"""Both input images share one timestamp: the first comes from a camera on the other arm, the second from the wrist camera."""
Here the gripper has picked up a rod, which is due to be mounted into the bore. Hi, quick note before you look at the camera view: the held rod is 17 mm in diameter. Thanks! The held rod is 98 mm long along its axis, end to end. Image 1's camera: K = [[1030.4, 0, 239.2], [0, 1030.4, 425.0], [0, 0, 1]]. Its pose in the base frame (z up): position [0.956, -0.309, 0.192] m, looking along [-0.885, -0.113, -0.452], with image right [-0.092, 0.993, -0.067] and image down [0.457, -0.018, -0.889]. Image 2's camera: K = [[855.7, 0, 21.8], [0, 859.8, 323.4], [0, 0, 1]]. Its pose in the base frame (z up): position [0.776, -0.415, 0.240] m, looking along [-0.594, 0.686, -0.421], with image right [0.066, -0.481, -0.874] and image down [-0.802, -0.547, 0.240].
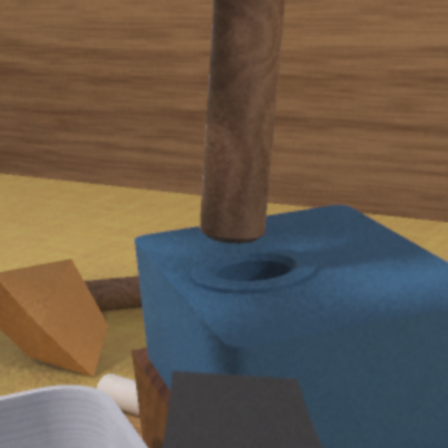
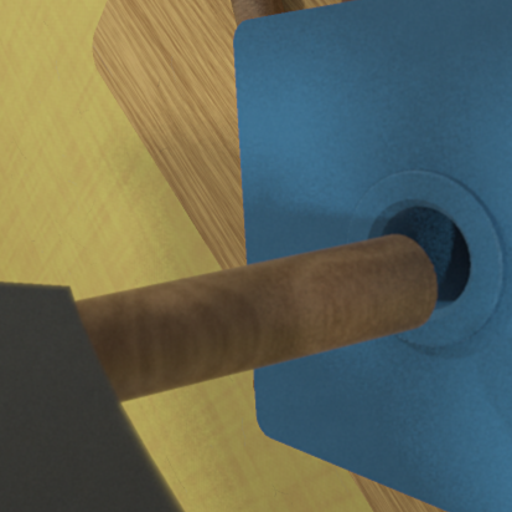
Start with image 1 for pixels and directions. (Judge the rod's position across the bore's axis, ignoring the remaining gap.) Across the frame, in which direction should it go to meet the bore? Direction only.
right
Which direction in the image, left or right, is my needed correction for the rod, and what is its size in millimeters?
Right, 5.1 mm
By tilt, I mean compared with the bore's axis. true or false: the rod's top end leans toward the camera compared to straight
false
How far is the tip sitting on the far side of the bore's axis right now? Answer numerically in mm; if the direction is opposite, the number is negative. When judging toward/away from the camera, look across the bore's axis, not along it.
-0.3
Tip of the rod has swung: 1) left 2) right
1
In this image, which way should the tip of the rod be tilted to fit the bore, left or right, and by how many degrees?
Right, 8 degrees
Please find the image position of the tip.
(231, 236)
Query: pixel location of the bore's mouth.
(253, 266)
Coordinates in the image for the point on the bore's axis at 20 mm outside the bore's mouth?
(248, 191)
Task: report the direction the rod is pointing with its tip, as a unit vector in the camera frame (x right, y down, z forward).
[-0.08, 0.90, 0.42]
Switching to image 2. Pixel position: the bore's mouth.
(416, 260)
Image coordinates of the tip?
(407, 280)
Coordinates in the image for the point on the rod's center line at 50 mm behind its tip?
(156, 338)
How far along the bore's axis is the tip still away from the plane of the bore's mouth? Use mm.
8.6 mm
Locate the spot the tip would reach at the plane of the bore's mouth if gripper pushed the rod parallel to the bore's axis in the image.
(440, 270)
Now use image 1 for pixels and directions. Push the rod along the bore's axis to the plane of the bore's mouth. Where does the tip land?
(234, 268)
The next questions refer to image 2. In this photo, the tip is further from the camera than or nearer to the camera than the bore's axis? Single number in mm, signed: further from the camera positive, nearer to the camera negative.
-4.1
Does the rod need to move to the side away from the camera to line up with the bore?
Yes
